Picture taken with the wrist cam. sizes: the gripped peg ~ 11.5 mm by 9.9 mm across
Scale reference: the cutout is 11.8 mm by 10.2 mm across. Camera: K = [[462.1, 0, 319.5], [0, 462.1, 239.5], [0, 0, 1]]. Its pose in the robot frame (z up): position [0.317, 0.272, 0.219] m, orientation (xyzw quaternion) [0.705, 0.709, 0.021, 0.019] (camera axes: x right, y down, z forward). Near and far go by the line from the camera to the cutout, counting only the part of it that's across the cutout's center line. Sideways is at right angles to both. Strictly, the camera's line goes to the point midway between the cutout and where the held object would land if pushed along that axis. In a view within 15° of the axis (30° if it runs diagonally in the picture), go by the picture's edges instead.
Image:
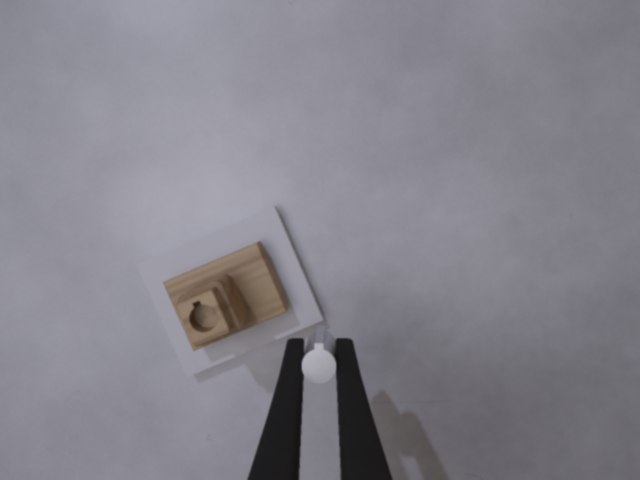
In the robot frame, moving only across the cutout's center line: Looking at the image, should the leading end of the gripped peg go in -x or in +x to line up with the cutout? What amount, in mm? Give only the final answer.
-x, 6.0 mm
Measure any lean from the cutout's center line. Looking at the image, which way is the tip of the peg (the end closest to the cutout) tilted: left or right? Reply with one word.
right
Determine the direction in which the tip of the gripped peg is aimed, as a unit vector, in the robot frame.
[0.05, 0.03, -1.00]
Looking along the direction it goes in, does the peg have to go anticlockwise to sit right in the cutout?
Yes
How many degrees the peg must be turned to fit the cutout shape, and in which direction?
23° counterclockwise
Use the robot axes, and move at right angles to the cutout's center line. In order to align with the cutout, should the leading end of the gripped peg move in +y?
no
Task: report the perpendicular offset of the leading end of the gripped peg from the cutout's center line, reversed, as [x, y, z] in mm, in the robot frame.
[-6.0, -43.8, 0.0]
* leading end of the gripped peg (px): (321, 344)
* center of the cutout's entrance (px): (203, 318)
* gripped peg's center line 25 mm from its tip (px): (319, 364)
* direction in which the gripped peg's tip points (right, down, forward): [0.03, -0.01, 1.00]
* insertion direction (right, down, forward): [0.00, -0.06, 1.00]
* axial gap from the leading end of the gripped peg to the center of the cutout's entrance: 11.8 mm
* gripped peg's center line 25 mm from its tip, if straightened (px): (321, 368)
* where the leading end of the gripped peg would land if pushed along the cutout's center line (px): (321, 335)
